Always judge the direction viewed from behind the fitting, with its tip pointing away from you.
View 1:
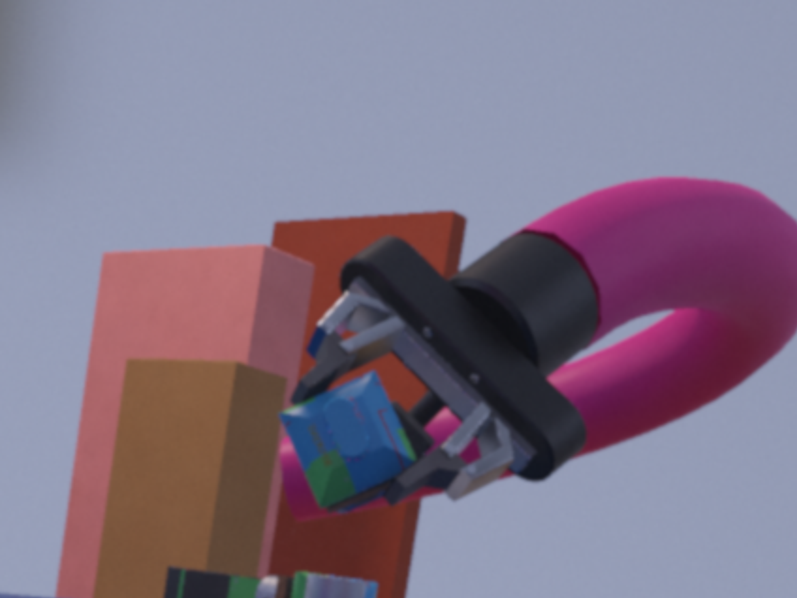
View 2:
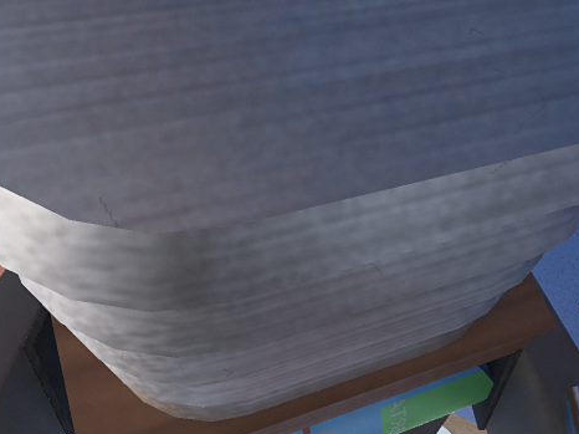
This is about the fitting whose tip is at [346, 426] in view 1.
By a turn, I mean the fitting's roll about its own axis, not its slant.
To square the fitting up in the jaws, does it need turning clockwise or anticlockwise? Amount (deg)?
Clockwise, 19°
